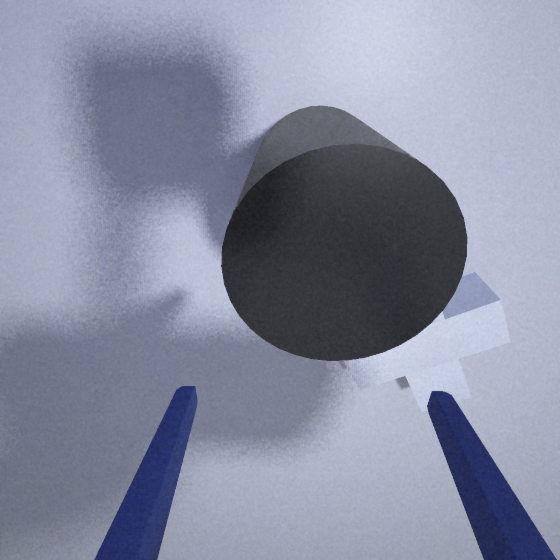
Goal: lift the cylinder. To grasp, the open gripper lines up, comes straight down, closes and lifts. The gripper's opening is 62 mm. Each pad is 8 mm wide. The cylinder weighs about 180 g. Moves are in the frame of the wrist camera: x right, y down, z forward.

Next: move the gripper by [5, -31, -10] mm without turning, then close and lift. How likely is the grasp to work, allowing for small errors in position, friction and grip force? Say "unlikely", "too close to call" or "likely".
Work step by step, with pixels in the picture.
Open fingertips: [205, 278] and [465, 282]
Their height above the table: 83 mm
Way in: clear.
The fingers overlap it by 3 mm from their tips.
Width at the pads: 53 mm
Once gripped, the pads press on it about 5° from head-on.
Weight: about 180 g
Center of mass: [325, 207], 4 mm horizontally from the middle of where it's gripped
The pads can hold that.
Answer: likely

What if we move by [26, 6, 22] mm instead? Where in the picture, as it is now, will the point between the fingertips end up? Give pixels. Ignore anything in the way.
[385, 393]

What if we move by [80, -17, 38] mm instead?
[518, 317]
